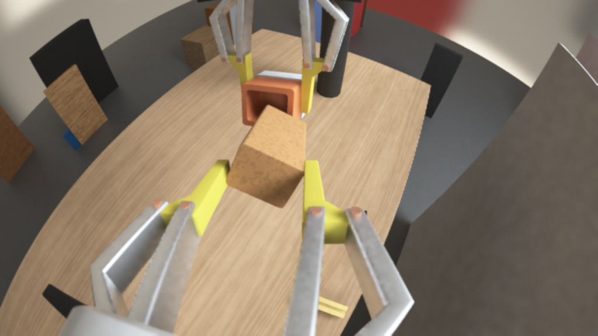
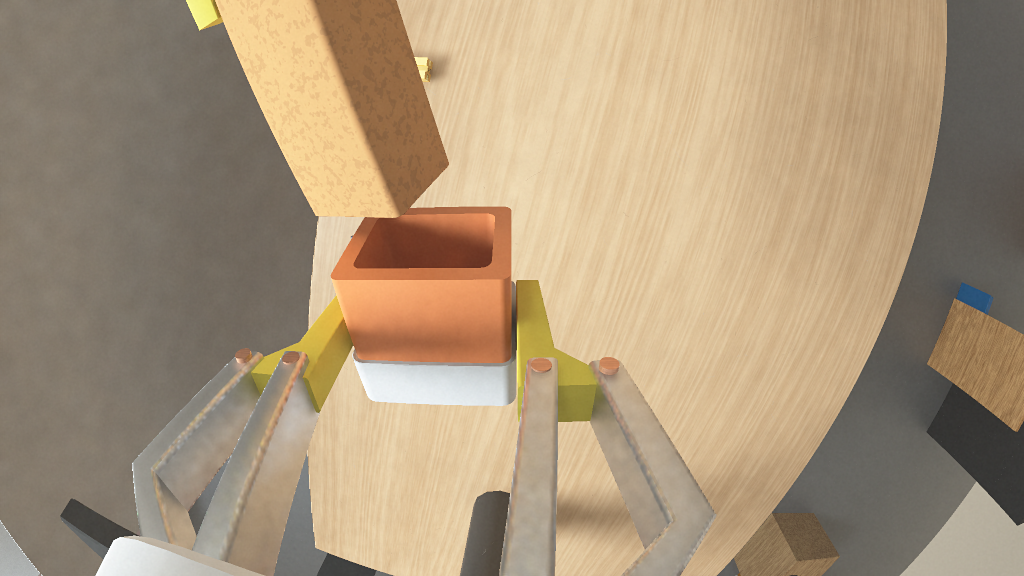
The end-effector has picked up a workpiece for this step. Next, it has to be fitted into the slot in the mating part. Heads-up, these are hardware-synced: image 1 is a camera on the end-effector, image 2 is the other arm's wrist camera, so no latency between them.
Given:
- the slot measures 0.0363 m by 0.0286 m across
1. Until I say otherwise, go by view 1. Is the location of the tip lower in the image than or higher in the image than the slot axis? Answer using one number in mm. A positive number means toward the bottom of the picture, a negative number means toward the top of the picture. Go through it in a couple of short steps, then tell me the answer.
Tip at (279, 128), slot at (266, 108)
Gap along the axis ≈ 10.3 mm
Pushed straight in, it lands at (283, 123)
Its miss has a component of 14.1 px toward the bottom of the picture
Scale that way ≈ 1.11 px/mm
Offset = 14.1 / 1.11 = 12.7 mm
So: 12.7
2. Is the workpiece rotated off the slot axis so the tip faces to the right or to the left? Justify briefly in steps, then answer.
Tip at (279, 128)
50 mm back along its center line: (270, 156)
If it were straight, that would be at (254, 161)
The difference has a component of 16.0 px to the right
At about 1.5 px/mm, that's 16.0 / 1.5 = 10.7 mm
Its back end leans asin(10.7 / 50) = 12° that way, so its tip points to the left
So: Left
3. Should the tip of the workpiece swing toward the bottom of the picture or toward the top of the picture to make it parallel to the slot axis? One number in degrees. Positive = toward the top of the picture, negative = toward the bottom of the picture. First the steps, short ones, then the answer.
Tip at (279, 128)
50 mm back along its center line: (270, 156)
If it were straight, that would be at (254, 161)
The difference has a component of 6.2 px toward the top of the picture
At about 1.37 px/mm, that's 6.2 / 1.37 = 4.5 mm
Its back end leans asin(4.5 / 50) = 5° that way, so its tip points toward the bottom of the picture
So: 5
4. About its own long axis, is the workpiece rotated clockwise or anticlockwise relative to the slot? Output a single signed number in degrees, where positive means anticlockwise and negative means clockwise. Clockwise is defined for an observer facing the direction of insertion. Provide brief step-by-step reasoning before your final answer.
Across its tip, its midline runs from (259, 119) to (299, 138)
Matched to the slot, that would run from (257, 126) to (301, 130)
So it's rolled about 23° clockwise
So: -23
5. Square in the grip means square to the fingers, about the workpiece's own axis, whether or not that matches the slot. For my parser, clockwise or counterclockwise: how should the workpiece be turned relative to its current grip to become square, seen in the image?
counterclockwise
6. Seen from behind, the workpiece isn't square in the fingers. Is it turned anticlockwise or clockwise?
clockwise
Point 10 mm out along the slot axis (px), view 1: (261, 112)
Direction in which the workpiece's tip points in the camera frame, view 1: [0.04, -0.49, 0.87]
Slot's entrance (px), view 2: (427, 238)
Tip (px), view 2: (380, 189)
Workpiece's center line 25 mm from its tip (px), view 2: (347, 113)
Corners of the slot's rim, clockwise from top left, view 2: (379, 216), (495, 213), (491, 267), (350, 268)
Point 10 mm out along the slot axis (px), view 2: (423, 205)
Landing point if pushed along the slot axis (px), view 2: (385, 219)
